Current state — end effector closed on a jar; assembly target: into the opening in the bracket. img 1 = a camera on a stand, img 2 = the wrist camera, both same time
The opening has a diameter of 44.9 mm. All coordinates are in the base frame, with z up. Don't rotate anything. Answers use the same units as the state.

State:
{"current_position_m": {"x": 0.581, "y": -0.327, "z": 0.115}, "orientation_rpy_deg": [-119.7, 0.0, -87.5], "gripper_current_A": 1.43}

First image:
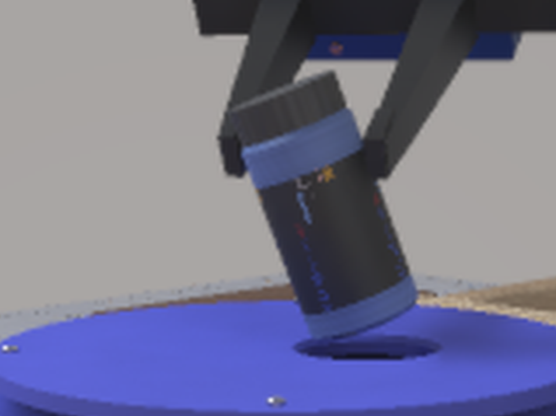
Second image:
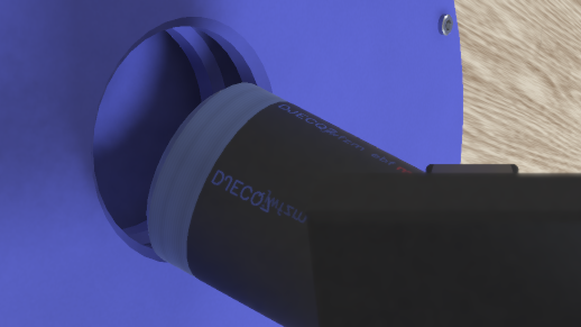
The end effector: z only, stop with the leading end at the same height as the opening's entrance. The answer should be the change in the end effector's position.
{"x": 0.000, "y": 0.000, "z": -0.008}
